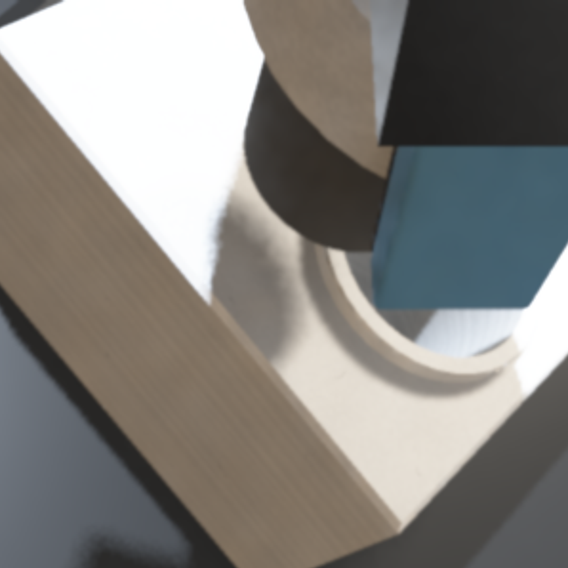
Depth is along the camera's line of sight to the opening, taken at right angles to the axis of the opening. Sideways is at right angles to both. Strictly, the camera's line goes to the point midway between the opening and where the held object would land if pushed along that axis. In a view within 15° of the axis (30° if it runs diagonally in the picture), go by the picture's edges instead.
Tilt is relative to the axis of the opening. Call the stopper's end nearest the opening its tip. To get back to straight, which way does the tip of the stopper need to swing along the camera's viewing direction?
Toward the camera

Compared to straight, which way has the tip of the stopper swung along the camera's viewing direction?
Away from the camera

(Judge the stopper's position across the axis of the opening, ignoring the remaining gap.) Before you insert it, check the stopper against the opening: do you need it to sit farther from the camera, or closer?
Farther

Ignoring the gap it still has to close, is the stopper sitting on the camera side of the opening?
Yes

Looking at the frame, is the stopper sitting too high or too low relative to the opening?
Too high

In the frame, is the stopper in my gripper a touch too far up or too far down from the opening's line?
up
